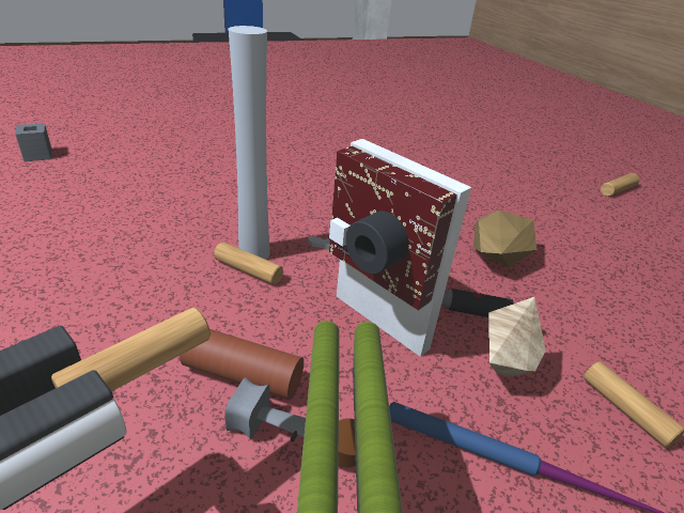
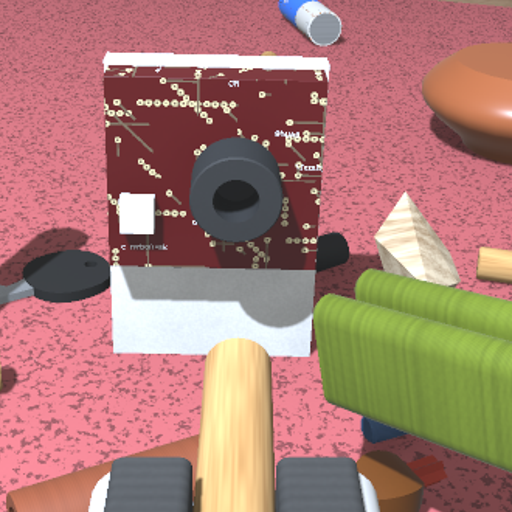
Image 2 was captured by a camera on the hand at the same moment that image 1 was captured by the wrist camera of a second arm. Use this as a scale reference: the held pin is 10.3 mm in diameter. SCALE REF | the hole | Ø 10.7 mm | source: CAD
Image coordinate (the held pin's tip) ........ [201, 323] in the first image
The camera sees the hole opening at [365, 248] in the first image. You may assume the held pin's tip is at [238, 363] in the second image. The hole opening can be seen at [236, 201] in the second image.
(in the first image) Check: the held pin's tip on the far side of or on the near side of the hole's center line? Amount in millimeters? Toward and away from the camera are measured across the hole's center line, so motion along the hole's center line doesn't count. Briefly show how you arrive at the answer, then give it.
The first image: tip at [201, 323], hole at [365, 248]
The second image: tip at [238, 363], hole at [236, 201]
Let g be the gap along the axis, d the offset away from the first image's camera, and s the offset downward in the first image
s ≈ -2.8 mm
In the first image it looks 50.9 mm out along the axis: 0.76 g + 0.65 d + 0.01 s = 50.9
In the second image it looks 0.2 mm across the axis (right is positive): -0.71 d + 0.71 s = 0.2
Solving: g = 69.6 mm, d = -3.1 mm
Final answer: 3.1 mm to the near side
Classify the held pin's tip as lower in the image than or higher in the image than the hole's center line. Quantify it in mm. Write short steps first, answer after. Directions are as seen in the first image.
Tip at [201, 323], hole at [365, 248]
Gap along the axis ≈ 69.4 mm
Pushed straight in, it lands at [366, 239]
Its miss has a component of 7.6 px toward the top of the picture
Scale that way ≈ 2.69 px/mm
Offset = 7.6 / 2.69 = 2.8 mm
Final answer: 2.8 mm higher
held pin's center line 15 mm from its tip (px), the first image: [151, 348]
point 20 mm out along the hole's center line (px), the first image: [326, 268]
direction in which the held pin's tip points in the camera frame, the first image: [0.72, -0.37, 0.59]
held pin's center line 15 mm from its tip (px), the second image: [236, 427]
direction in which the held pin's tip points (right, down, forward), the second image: [0.02, -0.42, 0.91]
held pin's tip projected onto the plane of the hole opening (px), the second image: [236, 184]
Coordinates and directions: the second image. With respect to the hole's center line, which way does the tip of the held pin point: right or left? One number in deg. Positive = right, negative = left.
1
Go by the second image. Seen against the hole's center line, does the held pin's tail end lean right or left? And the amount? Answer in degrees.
1 degree left
